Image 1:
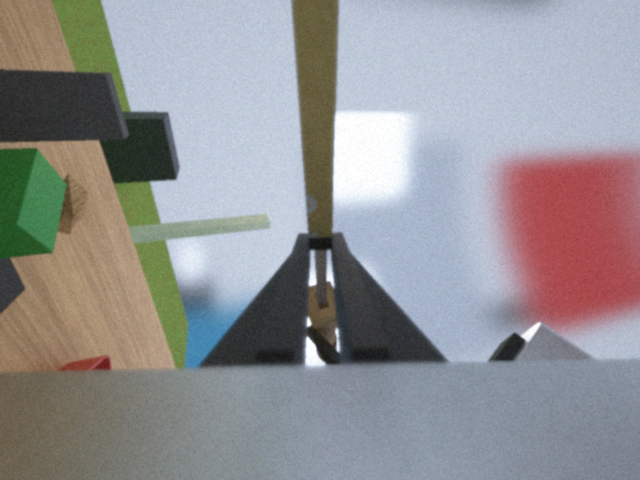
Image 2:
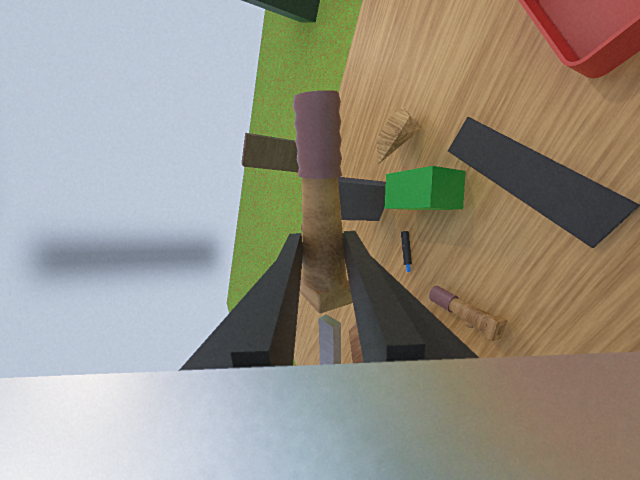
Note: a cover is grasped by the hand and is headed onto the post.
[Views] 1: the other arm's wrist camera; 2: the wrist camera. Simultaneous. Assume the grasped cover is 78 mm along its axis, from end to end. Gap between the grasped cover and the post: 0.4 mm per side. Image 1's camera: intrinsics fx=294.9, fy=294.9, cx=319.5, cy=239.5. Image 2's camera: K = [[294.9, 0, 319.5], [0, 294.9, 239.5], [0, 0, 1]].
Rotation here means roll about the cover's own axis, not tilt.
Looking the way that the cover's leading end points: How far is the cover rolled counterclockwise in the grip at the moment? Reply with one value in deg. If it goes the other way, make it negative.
26.4
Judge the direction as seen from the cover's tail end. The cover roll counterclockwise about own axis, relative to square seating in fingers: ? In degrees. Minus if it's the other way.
26.4
